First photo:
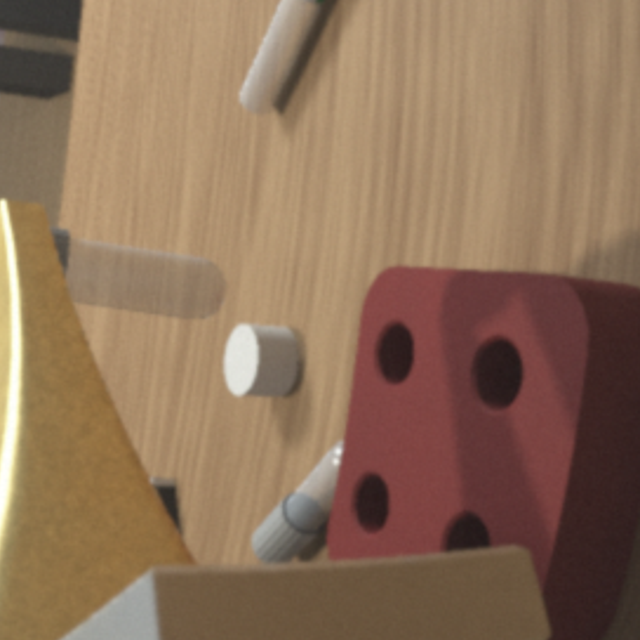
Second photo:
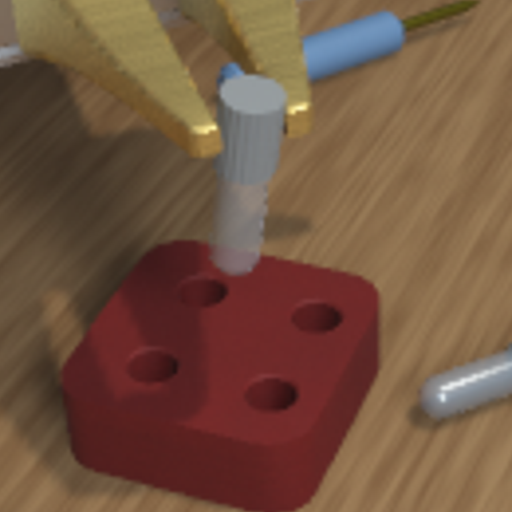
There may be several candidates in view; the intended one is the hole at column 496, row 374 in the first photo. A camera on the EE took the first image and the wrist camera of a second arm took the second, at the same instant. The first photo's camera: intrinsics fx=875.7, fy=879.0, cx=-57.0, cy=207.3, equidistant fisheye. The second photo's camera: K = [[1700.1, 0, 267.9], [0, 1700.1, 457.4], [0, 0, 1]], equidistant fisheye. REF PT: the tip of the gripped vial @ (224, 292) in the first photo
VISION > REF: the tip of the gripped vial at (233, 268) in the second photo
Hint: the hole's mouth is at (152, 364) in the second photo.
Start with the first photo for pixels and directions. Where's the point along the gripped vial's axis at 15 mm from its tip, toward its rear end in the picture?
(124, 278)
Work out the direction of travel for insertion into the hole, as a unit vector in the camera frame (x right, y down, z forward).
[0.98, 0.12, 0.13]
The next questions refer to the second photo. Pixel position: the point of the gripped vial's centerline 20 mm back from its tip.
(242, 181)
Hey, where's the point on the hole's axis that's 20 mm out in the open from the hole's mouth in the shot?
(144, 284)
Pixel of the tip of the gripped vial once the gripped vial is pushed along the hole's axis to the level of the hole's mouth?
(241, 413)
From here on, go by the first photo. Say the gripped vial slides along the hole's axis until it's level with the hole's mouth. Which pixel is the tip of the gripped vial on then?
(410, 309)
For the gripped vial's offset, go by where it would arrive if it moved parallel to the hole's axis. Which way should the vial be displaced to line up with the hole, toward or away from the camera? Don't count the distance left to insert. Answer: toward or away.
toward
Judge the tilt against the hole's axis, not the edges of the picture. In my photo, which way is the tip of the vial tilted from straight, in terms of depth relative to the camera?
Toward the camera
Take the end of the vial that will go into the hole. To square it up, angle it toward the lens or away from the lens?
Away from the lens
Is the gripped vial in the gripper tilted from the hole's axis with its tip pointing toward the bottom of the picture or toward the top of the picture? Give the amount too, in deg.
2.9° down
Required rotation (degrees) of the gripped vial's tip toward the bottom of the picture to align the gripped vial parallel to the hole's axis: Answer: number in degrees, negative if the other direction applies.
-2.9
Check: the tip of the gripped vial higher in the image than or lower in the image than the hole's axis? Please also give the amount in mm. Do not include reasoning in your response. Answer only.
8.8 mm higher
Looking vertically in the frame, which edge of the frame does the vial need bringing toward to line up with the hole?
The bottom edge
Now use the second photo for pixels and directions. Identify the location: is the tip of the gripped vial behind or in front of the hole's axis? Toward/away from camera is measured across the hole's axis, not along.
in front
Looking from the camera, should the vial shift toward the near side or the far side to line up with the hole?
Far side
